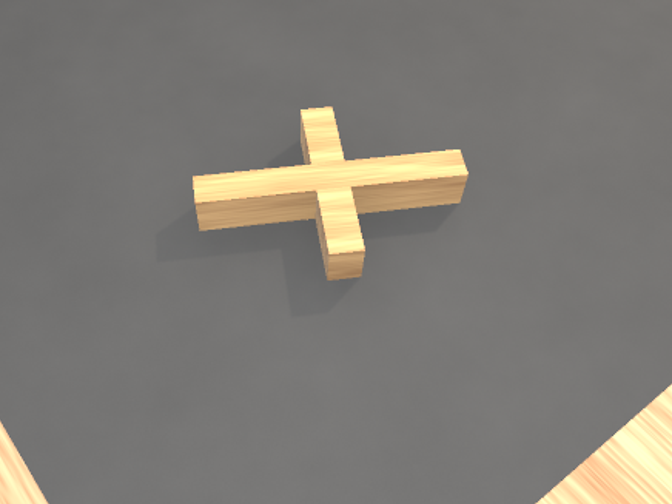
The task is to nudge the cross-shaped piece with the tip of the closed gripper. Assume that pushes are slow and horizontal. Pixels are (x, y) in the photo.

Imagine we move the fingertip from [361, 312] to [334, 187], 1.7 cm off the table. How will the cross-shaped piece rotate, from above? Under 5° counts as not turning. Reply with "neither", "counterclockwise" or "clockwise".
neither
